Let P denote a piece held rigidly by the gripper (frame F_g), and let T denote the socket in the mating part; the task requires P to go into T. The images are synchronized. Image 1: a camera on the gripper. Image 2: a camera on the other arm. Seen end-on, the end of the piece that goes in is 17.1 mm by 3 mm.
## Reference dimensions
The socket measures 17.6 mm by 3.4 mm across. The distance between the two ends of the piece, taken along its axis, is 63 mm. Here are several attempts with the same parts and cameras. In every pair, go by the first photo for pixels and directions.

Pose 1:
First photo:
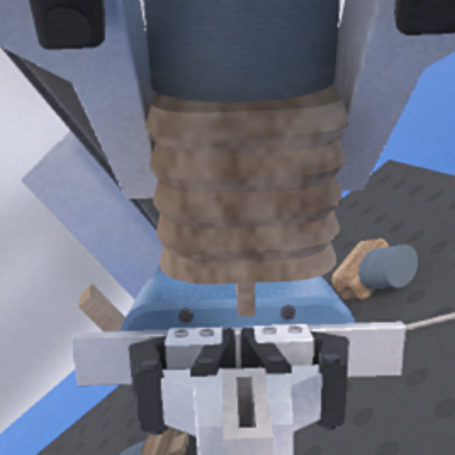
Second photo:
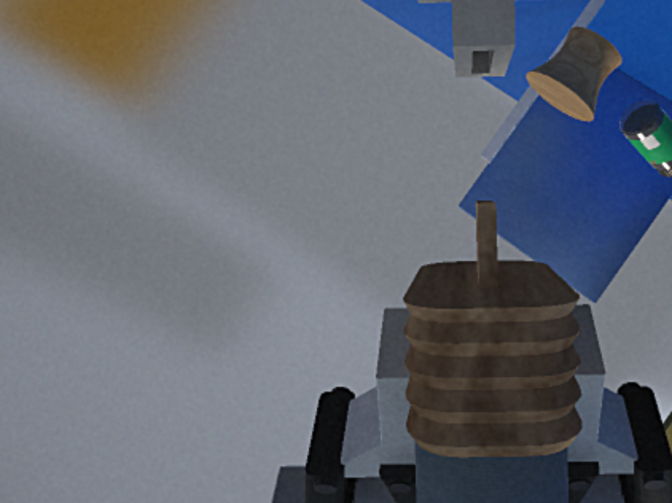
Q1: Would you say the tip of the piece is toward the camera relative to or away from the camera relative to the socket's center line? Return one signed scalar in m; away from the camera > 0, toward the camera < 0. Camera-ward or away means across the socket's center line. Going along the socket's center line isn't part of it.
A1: 0.0000
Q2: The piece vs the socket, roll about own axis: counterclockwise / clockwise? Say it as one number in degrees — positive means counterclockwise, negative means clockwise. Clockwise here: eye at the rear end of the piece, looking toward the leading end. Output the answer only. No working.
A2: 0

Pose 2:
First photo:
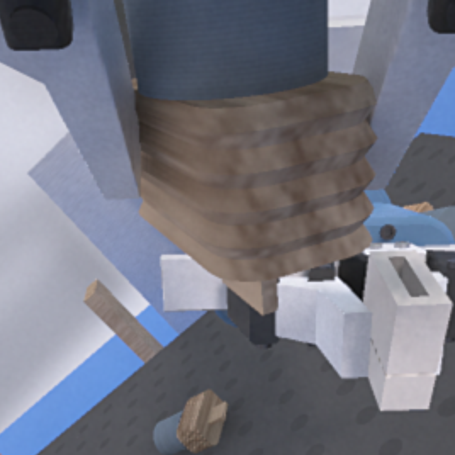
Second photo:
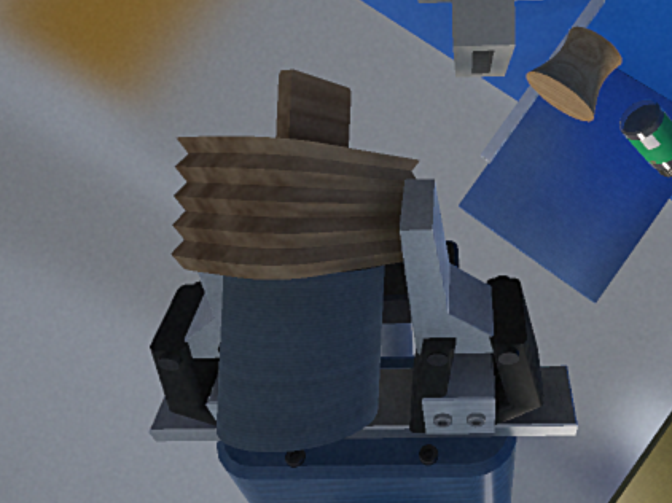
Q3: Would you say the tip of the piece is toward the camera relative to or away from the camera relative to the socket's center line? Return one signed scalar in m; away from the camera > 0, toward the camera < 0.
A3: -0.0130
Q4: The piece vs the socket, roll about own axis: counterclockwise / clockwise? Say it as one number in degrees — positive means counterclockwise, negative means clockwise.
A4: 24

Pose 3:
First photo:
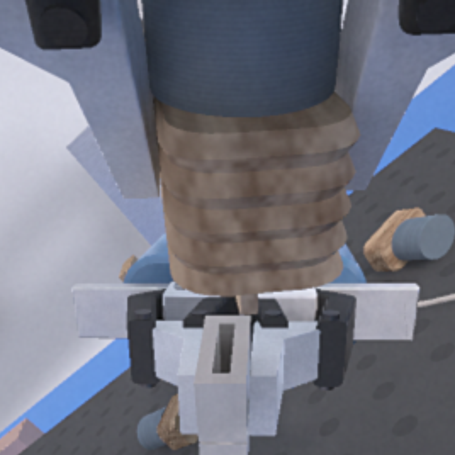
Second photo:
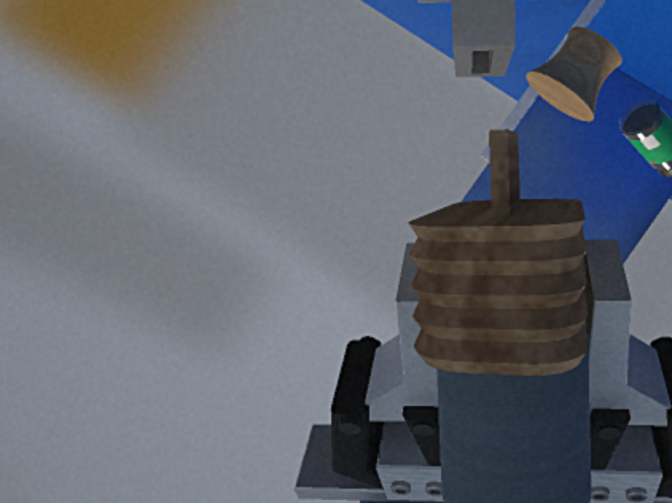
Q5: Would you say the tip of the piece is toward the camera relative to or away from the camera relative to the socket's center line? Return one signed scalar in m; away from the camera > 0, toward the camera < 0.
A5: 0.0005
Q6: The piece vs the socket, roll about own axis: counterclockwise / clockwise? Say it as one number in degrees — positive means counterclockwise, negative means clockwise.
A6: 11

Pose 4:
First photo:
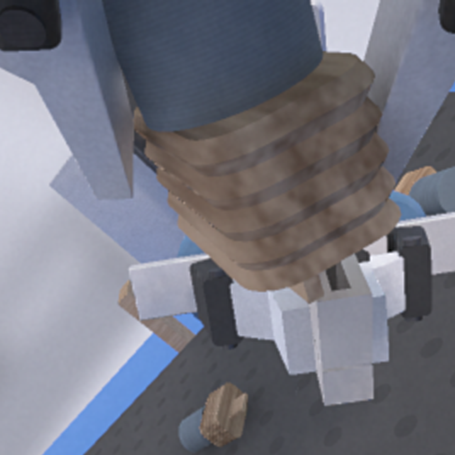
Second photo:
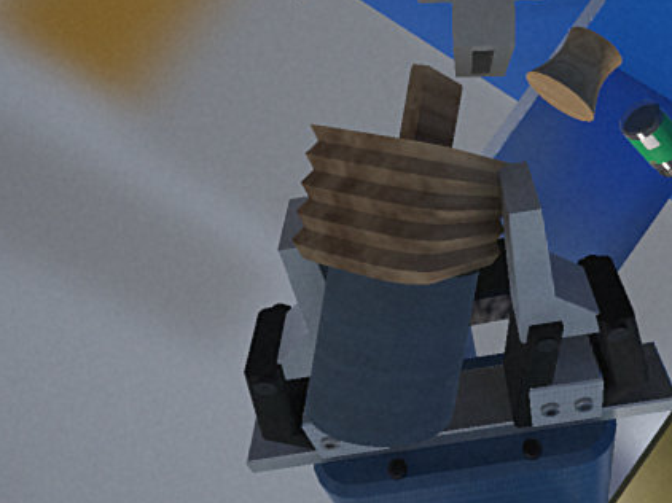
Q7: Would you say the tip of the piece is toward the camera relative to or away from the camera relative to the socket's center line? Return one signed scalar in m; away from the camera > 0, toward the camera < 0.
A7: -0.0061
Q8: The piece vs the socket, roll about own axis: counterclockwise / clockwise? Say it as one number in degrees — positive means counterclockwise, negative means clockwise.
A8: 20

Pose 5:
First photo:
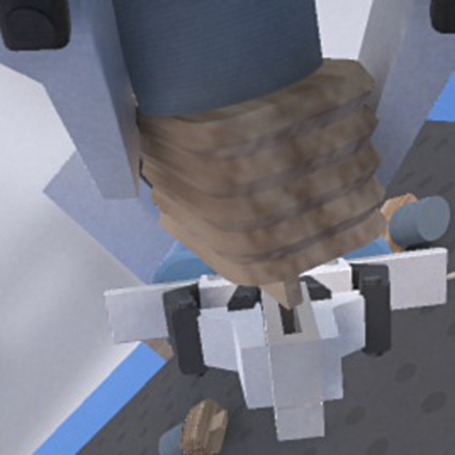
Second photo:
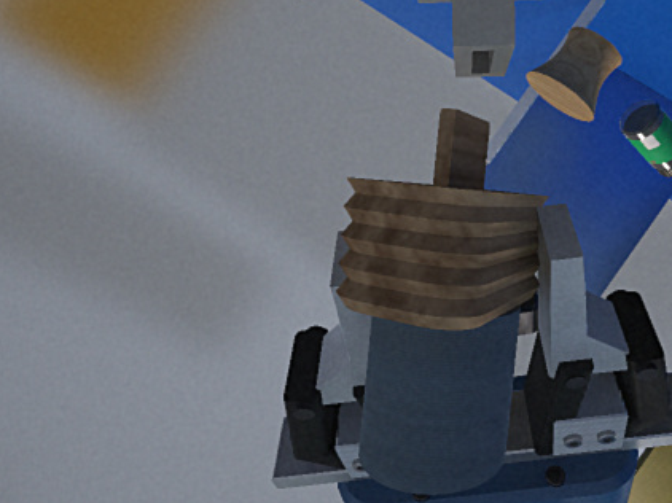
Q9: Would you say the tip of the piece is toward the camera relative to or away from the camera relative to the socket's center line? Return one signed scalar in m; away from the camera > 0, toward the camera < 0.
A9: -0.0066
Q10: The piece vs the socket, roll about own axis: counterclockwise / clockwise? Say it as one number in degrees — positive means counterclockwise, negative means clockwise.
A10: 23
